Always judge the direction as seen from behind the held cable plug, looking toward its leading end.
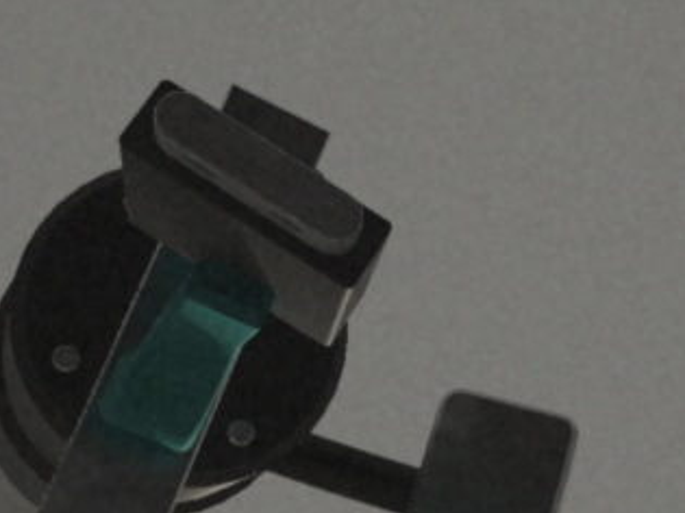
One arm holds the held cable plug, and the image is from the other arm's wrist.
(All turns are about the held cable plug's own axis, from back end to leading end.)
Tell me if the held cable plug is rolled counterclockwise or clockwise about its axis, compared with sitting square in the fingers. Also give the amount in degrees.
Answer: Counterclockwise, 11°

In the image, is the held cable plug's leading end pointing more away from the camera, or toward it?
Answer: Toward
